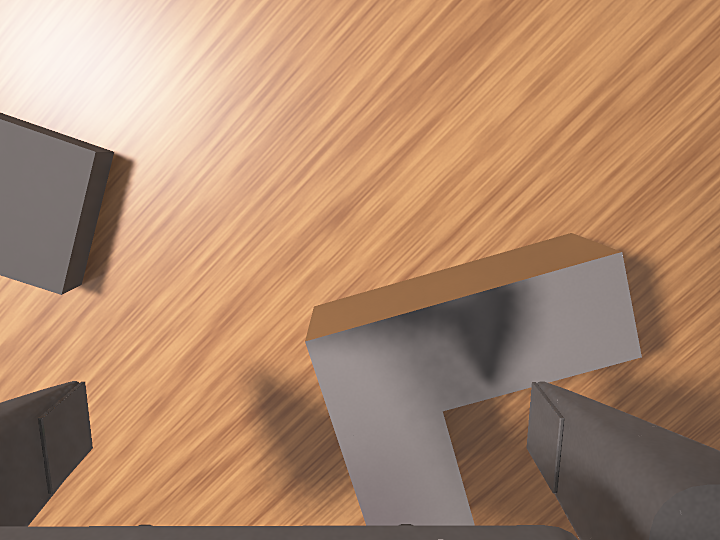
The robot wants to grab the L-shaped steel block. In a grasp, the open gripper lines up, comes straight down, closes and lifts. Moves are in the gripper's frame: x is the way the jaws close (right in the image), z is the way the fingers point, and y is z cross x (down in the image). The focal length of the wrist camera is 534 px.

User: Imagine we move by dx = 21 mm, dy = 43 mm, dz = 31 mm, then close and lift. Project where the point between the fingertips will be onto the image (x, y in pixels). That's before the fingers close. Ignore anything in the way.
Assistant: (389, 494)

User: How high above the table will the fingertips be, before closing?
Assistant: 20 mm

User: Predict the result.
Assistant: It swings in the fingers, since they grip too far from its center of mass.

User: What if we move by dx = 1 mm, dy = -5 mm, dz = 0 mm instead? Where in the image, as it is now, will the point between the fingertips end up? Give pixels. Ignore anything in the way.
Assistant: (314, 396)

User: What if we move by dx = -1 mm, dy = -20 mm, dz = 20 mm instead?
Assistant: (310, 307)

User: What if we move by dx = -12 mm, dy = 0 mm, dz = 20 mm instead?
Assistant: (273, 379)

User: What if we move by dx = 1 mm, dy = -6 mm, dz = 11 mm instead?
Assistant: (319, 373)
